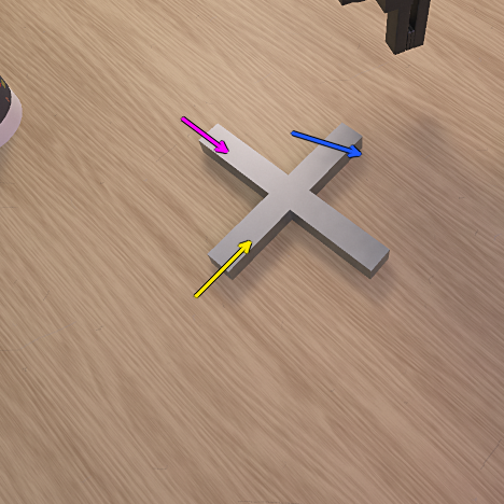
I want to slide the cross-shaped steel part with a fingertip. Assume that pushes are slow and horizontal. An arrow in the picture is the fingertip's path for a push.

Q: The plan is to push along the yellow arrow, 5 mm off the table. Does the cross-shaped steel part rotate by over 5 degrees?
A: No.
